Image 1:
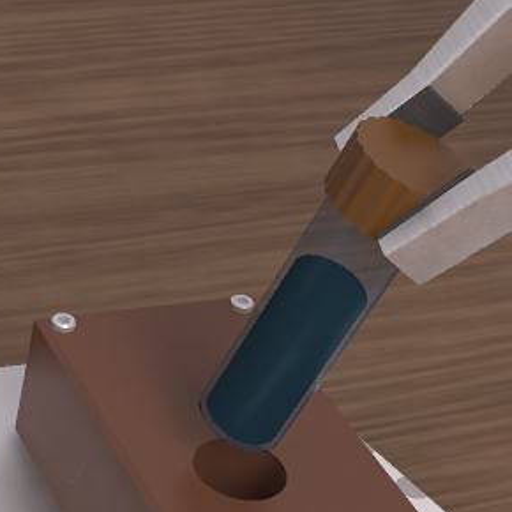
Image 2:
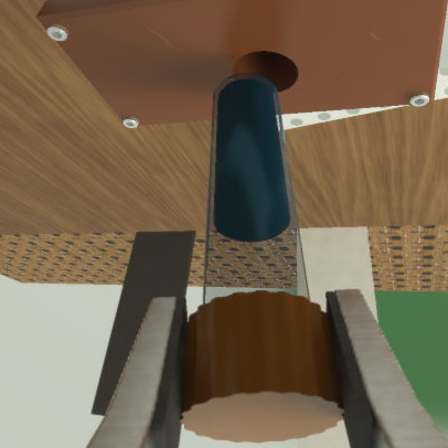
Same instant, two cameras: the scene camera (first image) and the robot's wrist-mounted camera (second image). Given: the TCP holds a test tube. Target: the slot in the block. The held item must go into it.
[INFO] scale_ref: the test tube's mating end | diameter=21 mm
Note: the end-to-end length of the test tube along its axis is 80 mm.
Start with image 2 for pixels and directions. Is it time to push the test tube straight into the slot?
Not yet. Tilt the test tube's tail end 5.9° to the left and 13.5° further from the camera, pivoting on its tip. Shift the test tube 5.7 mm to the right and 1.3 mm nearer to the camera. Then push it straight in.
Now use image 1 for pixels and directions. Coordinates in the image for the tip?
[238, 420]
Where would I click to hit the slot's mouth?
[239, 468]
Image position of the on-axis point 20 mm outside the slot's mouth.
[258, 400]
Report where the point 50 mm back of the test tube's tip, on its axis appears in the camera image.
[343, 263]
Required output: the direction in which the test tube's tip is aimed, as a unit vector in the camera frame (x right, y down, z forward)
[-0.35, 0.72, 0.60]
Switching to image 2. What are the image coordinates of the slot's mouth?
[265, 73]
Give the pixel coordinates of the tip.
[245, 97]
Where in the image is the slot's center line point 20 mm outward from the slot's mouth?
[261, 124]
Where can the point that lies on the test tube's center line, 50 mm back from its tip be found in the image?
[253, 244]
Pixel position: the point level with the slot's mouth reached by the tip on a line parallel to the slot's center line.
[247, 74]
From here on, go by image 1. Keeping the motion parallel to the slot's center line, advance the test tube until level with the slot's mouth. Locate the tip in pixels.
[229, 452]
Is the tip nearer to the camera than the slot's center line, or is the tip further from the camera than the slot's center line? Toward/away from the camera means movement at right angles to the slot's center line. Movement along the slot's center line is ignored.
further
